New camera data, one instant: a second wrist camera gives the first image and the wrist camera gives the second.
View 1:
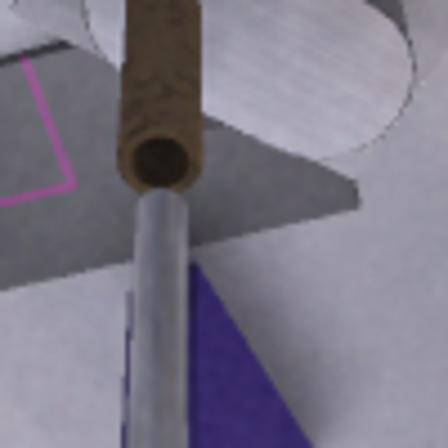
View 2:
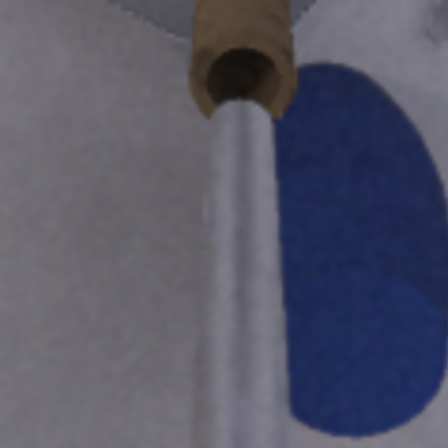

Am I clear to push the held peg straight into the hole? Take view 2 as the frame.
Yes. It's lined up and straight, so push it straight in.
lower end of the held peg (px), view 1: (161, 210)
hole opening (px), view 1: (159, 162)
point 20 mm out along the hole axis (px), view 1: (157, 281)
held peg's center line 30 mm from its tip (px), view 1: (157, 415)
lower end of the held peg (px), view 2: (240, 129)
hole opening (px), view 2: (243, 82)
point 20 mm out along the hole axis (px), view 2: (244, 210)
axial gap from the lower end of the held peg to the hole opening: 8.5 mm
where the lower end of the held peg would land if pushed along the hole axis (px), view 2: (240, 82)
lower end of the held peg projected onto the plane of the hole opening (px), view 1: (162, 162)
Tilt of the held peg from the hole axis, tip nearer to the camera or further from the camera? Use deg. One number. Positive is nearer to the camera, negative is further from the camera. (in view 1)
0
